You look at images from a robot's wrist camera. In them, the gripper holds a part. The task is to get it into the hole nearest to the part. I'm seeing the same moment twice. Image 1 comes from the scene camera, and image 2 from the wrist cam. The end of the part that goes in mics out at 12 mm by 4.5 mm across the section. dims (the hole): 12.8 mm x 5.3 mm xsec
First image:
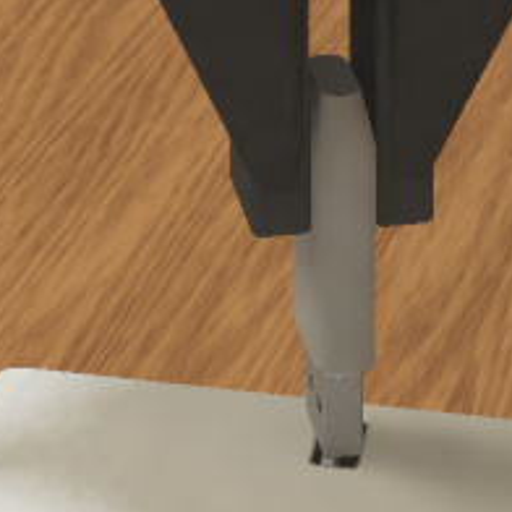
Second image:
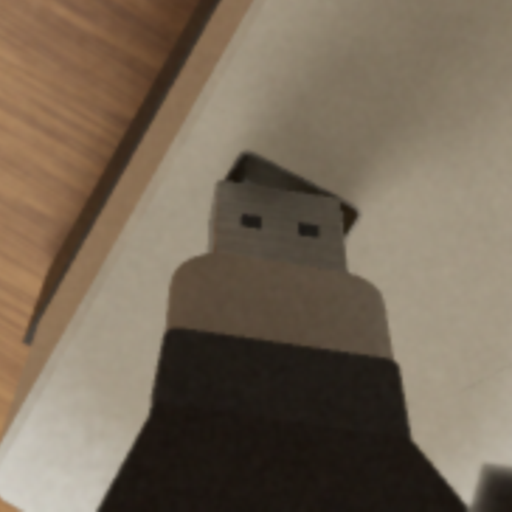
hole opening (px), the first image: [339, 443]
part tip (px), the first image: [334, 433]
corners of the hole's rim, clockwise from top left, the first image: [323, 418], [367, 423], [355, 469], [310, 464]
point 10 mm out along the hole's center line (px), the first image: [344, 364]
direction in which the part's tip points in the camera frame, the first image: [0.02, 0.87, 0.50]
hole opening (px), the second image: [289, 203]
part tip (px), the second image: [274, 208]
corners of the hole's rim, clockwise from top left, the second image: [244, 151], [361, 211], [334, 255], [218, 195]
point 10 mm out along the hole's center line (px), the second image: [289, 265]
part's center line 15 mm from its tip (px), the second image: [278, 320]
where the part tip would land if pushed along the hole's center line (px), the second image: [274, 204]
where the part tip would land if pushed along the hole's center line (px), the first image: [333, 438]

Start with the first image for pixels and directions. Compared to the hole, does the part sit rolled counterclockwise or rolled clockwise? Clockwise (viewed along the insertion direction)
counterclockwise

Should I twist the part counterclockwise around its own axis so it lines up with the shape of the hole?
no

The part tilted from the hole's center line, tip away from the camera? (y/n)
yes

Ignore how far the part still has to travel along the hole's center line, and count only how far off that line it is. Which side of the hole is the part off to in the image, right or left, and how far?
Left, 0.7 mm

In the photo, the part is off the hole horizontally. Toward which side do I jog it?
The right side

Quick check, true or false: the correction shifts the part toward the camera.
True

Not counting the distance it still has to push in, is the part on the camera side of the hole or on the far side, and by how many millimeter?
On the far side, 1.3 mm.

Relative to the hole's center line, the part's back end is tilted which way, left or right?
left
